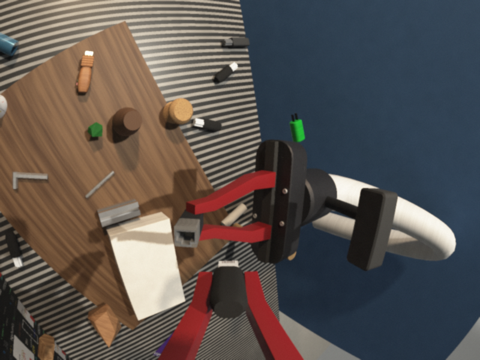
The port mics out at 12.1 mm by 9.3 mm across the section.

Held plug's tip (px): [228, 265]
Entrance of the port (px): [185, 236]
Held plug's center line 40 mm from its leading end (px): [228, 298]
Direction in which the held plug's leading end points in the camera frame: [-0.04, -0.05, 1.00]
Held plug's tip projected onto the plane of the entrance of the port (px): [228, 258]

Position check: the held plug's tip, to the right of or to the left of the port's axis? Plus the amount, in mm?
Right, 29.9 mm

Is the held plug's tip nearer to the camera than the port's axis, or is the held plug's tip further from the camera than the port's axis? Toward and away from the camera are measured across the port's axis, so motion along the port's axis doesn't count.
Further

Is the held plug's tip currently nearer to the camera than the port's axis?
No

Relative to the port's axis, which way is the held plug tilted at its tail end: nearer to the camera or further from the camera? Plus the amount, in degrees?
Nearer, 5°

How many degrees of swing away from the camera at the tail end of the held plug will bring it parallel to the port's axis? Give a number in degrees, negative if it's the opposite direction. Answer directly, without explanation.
+5

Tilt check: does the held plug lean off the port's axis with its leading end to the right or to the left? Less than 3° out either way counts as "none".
none
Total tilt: 5°
